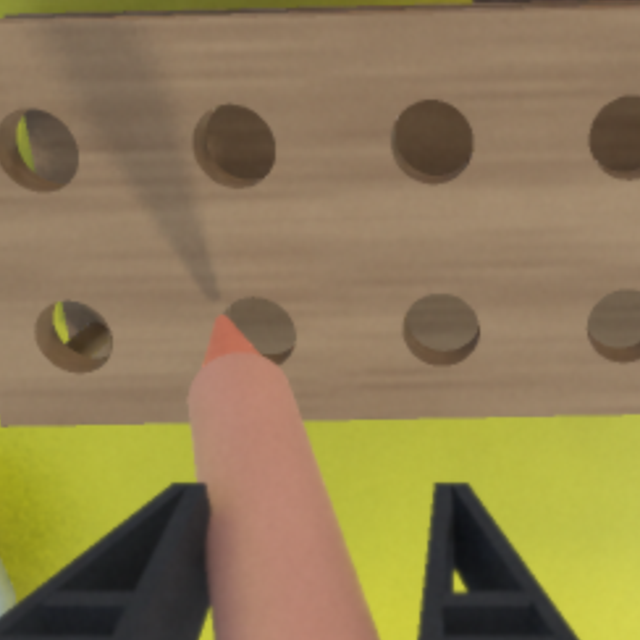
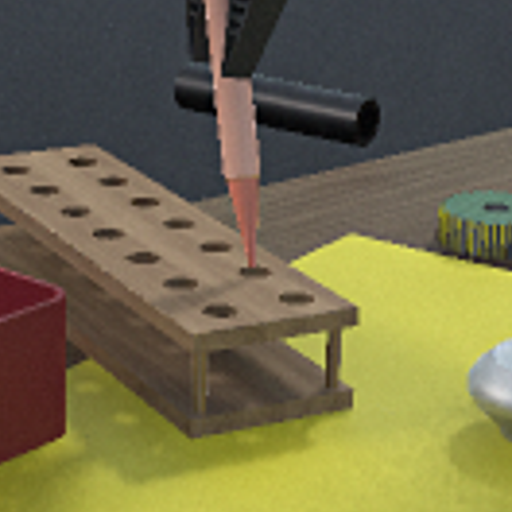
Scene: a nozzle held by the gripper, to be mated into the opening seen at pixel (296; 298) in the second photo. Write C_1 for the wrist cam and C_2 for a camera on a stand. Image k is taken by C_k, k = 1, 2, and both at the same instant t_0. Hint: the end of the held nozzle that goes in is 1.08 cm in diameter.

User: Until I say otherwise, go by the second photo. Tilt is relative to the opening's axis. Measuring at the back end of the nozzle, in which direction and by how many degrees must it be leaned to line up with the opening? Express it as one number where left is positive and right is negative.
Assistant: -9°
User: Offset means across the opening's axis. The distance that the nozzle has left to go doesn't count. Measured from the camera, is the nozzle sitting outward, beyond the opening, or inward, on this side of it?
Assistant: Outward
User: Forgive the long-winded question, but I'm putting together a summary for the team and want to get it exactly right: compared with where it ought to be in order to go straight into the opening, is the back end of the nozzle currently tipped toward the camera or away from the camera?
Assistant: Away
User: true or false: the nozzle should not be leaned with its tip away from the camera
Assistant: false
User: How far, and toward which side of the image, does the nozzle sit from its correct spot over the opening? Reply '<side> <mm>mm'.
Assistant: left 15.4mm
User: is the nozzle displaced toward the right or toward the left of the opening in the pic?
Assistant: toward the left
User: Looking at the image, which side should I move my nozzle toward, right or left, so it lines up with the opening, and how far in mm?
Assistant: Right, 15.4 mm
